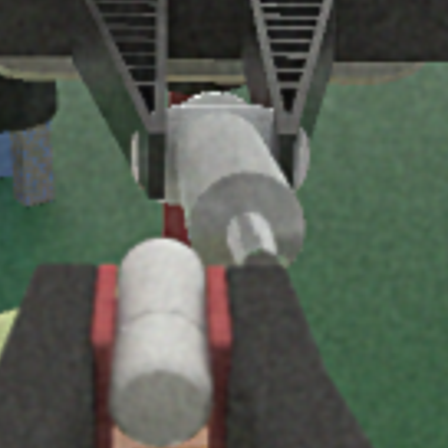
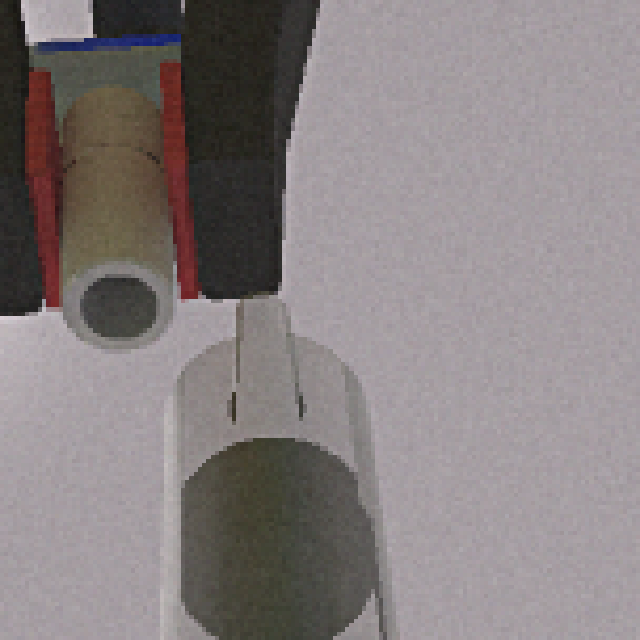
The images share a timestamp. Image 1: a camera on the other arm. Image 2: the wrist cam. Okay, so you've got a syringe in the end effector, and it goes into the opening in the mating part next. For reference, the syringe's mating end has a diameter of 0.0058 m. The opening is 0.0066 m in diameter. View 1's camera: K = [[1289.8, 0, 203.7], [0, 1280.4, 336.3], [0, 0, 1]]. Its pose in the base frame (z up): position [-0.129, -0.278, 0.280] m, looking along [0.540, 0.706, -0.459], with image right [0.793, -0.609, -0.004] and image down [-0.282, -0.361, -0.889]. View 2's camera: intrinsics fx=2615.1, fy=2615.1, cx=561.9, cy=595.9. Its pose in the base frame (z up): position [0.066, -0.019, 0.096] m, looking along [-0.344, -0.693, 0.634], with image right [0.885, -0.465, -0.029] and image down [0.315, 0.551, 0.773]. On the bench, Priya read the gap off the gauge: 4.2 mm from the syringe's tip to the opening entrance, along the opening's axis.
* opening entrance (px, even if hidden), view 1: (161, 276)
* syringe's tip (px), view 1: (260, 267)
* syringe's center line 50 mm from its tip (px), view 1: (231, 187)
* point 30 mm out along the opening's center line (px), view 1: (162, 183)
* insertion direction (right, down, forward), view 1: [0.03, 0.46, -0.89]
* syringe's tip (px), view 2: (261, 316)
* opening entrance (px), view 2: (119, 307)
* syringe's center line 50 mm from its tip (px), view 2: (278, 618)
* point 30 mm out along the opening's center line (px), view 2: (125, 526)
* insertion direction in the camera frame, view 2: [-0.14, -0.64, 0.76]
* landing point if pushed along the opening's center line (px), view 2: (258, 289)
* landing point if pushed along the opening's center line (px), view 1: (263, 283)
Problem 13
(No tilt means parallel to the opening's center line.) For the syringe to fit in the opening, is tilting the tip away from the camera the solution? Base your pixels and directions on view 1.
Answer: Yes
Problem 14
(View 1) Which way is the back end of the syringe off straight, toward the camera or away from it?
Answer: Away from the camera, by 10°.
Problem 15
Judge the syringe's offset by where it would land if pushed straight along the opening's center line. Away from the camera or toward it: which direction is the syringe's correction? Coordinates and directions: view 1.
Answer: Toward the camera.
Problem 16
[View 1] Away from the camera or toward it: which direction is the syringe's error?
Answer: Away from the camera.
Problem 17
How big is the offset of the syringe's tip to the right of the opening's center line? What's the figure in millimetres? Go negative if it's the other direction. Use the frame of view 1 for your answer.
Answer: +11.7
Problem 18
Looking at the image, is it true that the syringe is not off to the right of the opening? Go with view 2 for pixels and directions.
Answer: No
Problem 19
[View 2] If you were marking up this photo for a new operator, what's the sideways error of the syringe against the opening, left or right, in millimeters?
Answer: Right, 11.8 mm
